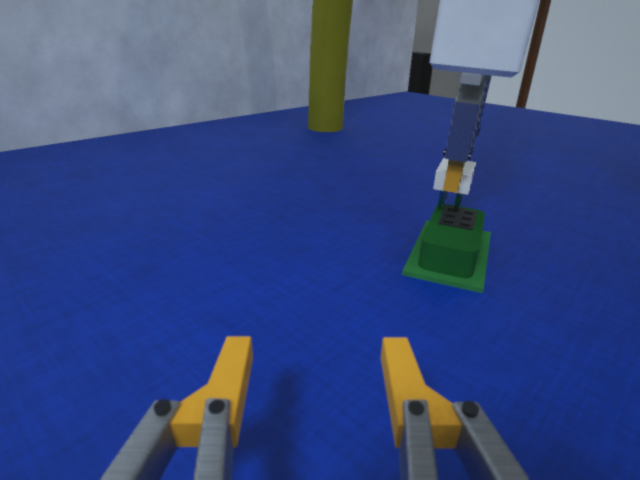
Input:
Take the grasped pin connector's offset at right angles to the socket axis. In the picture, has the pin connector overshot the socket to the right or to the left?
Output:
It has overshot to the left.

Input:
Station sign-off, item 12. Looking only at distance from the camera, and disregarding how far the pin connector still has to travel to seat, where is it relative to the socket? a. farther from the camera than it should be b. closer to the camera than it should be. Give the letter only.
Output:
a

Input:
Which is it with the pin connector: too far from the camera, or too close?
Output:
Too far from the camera, 17 mm.
